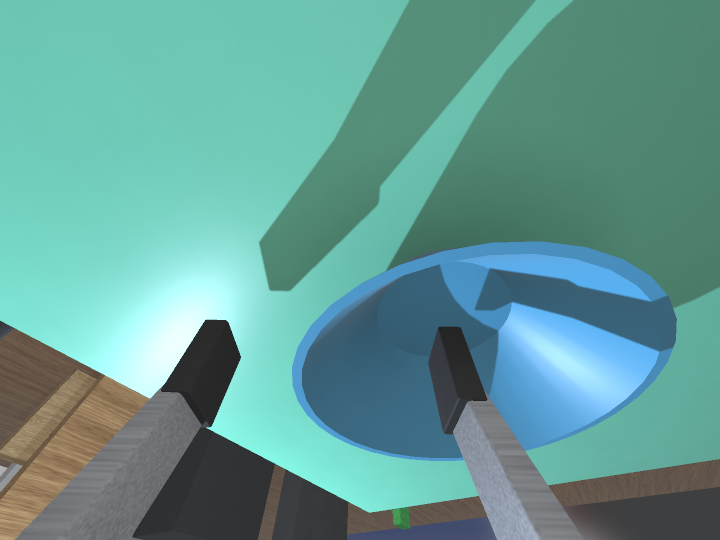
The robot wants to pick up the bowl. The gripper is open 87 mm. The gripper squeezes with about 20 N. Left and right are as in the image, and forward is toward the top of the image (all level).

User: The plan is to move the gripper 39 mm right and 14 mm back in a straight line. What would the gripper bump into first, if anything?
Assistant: The bowl
